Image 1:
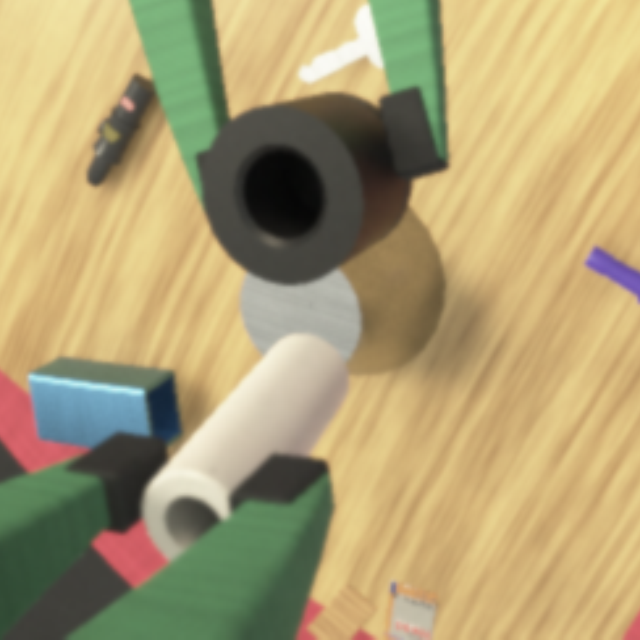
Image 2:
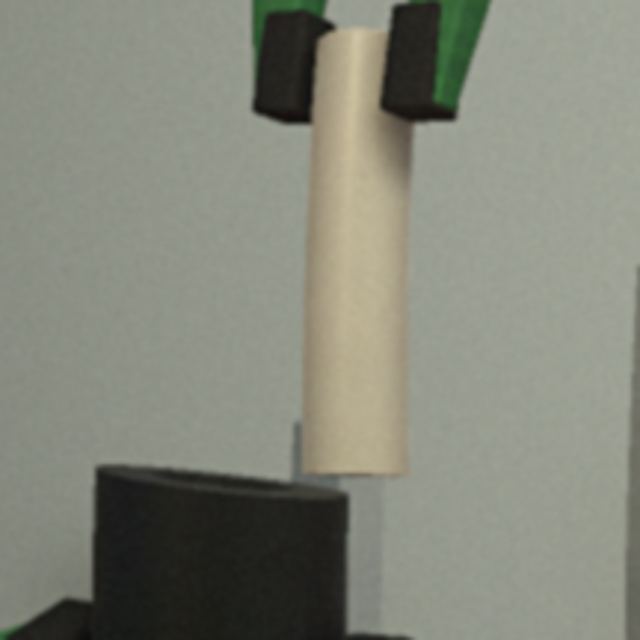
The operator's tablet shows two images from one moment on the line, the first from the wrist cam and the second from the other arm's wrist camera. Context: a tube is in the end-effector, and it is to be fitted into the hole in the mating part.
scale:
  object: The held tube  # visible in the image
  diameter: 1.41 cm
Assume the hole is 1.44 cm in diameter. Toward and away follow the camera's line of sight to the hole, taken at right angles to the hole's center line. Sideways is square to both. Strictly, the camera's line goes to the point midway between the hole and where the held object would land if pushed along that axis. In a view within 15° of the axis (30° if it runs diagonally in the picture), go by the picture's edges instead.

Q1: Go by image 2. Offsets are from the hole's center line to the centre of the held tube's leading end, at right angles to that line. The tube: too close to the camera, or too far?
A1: Too far
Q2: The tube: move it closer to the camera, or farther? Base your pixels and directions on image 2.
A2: Closer
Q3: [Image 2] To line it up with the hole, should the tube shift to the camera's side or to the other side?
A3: the camera's side
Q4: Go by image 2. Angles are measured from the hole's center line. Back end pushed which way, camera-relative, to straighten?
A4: Toward the camera.
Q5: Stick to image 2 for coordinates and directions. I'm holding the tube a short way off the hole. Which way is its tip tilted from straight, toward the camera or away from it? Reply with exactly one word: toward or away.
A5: toward
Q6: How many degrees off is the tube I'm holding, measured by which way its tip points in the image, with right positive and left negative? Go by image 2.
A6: 3°
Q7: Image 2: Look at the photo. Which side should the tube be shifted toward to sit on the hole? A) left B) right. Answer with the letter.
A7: A
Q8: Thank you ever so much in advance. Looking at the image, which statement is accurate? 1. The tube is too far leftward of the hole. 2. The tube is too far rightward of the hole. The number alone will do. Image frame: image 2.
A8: 2
